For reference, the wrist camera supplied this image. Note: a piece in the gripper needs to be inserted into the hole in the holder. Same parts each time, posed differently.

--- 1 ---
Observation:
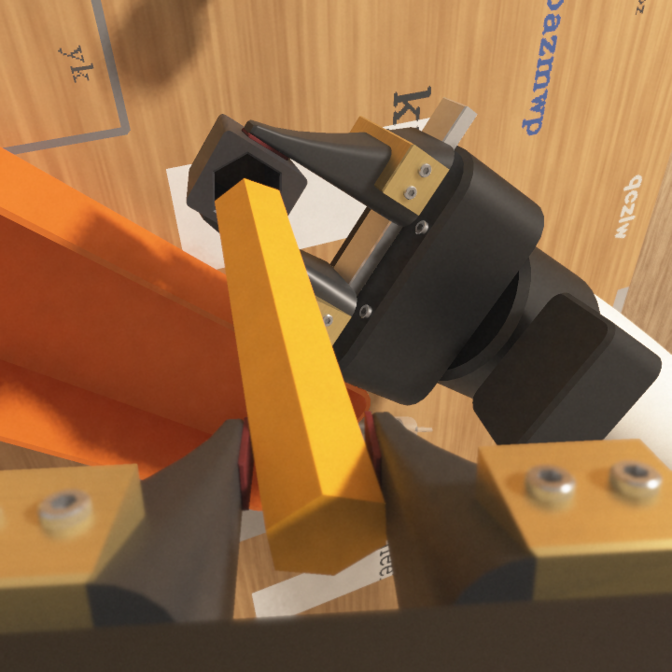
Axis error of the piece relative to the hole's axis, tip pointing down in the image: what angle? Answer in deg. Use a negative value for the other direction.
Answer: -14

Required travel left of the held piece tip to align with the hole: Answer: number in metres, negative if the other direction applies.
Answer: -0.0005

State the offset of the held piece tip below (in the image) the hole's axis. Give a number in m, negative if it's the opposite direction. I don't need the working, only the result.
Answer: 0.0023
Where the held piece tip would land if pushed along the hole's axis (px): (246, 200)

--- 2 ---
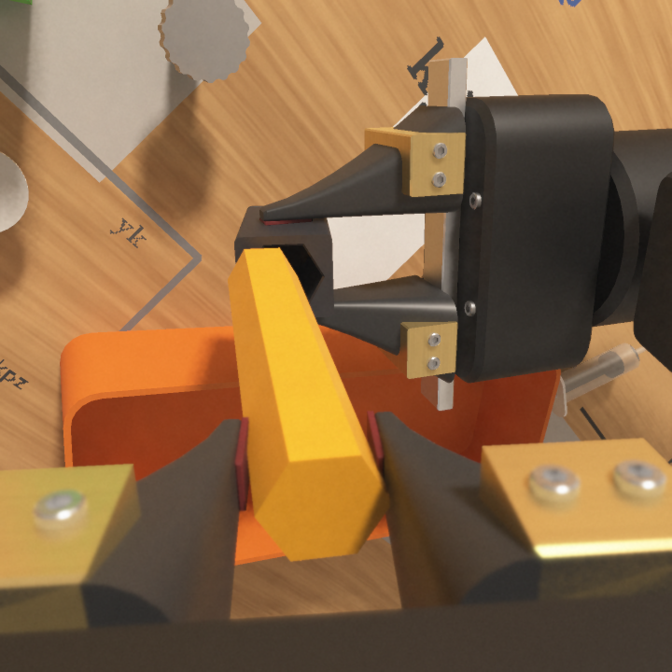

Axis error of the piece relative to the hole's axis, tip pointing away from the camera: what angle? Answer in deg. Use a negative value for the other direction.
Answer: -2

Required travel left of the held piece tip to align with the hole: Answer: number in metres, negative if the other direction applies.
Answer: -0.0062
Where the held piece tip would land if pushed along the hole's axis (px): (263, 276)

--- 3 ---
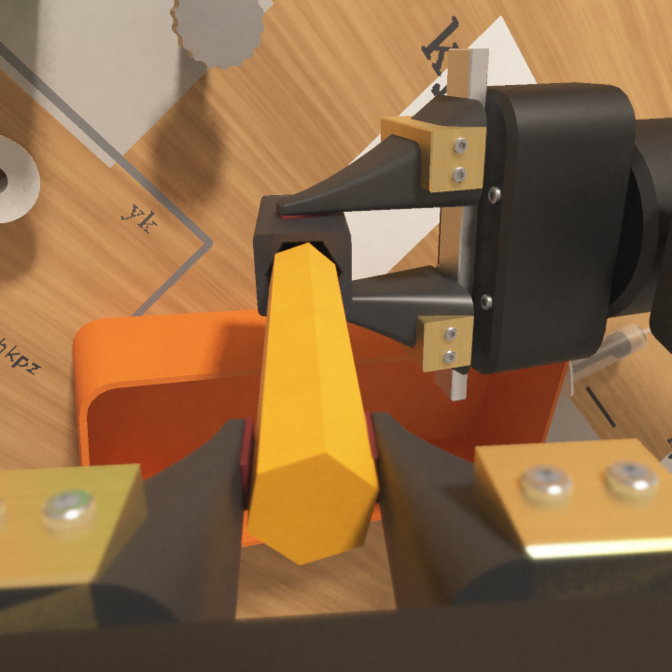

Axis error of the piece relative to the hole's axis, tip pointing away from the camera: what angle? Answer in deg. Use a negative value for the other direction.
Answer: 0

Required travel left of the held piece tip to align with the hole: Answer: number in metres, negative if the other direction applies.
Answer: -0.0005

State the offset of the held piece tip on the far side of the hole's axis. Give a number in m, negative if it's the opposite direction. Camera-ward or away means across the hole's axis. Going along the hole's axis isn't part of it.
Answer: 0.0002
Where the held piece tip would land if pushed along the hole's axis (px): (302, 275)

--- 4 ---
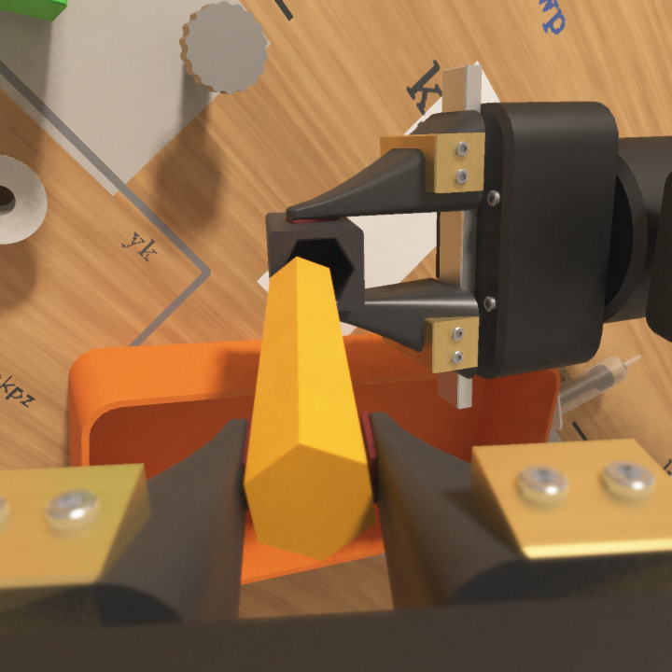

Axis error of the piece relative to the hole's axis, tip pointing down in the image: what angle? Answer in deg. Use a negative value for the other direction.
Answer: -4

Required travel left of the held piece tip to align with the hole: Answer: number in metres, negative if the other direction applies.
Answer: -0.0048

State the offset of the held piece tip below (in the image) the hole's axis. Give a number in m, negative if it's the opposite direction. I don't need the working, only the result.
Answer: 0.0042
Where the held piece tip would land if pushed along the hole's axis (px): (301, 286)

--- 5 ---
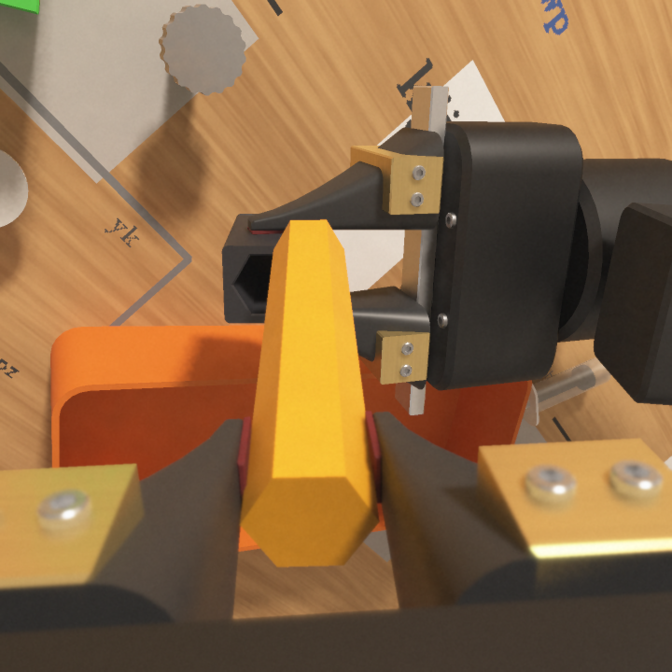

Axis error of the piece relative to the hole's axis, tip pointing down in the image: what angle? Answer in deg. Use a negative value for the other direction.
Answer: -8

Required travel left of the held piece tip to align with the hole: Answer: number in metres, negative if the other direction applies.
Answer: 0.0120

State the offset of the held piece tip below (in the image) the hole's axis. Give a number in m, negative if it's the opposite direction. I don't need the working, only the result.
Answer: -0.0139
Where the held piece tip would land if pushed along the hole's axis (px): (308, 239)

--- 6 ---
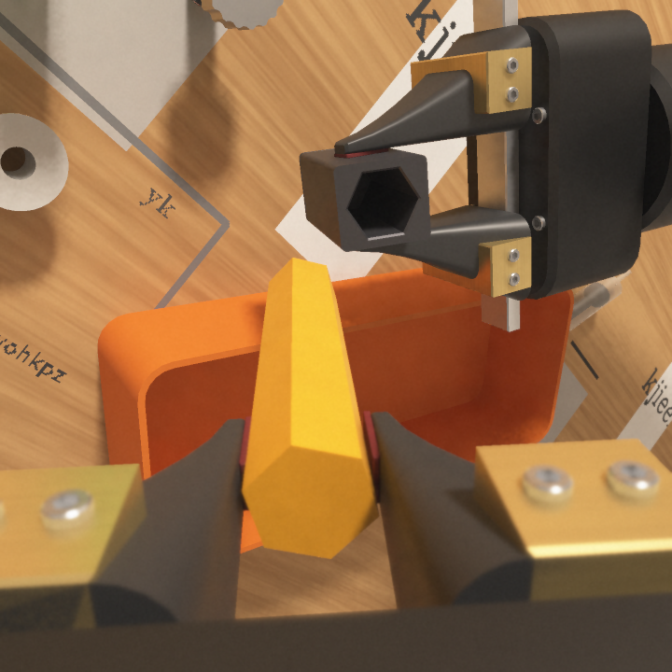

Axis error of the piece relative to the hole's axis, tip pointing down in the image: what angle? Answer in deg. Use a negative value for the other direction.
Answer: -1

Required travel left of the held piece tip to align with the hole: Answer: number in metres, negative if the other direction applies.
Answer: -0.0241

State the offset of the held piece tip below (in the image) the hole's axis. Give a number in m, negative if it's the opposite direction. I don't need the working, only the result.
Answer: 0.0229
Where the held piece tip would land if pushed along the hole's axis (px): (301, 287)

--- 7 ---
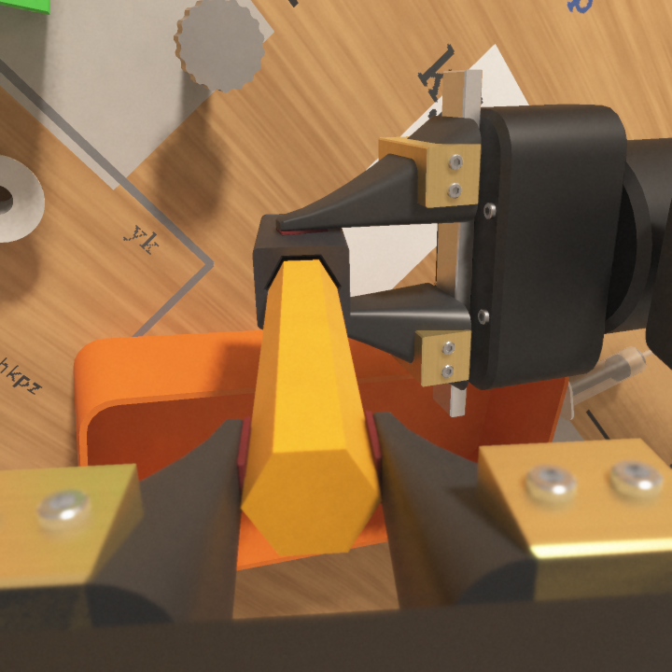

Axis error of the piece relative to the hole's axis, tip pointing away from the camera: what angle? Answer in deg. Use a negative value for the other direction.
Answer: 0

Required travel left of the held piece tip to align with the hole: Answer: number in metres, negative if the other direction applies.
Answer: 0.0000

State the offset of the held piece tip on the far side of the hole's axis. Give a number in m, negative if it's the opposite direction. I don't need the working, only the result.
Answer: 0.0000
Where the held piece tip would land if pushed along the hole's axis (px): (302, 288)

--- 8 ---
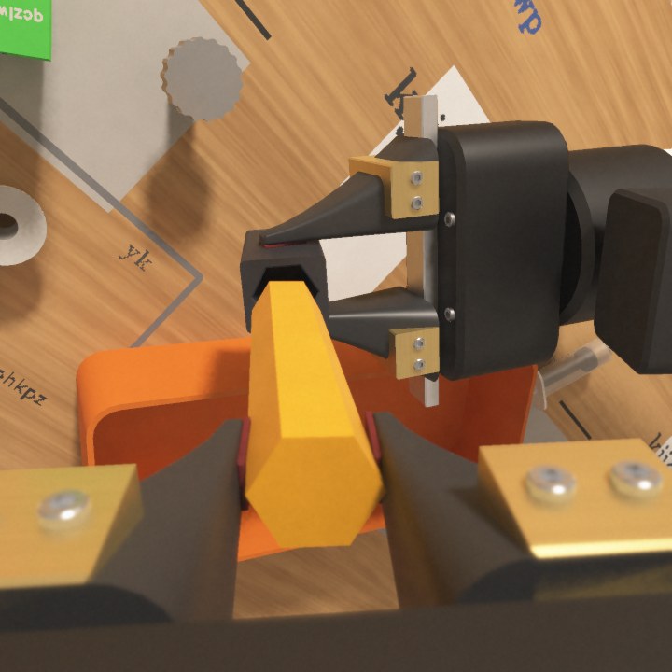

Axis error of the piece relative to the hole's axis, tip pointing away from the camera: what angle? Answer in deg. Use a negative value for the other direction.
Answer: 3

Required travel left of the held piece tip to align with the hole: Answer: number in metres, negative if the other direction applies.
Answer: -0.0001

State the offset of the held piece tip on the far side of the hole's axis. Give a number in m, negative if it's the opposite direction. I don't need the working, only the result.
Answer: -0.0021
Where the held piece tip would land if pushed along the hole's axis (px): (284, 288)
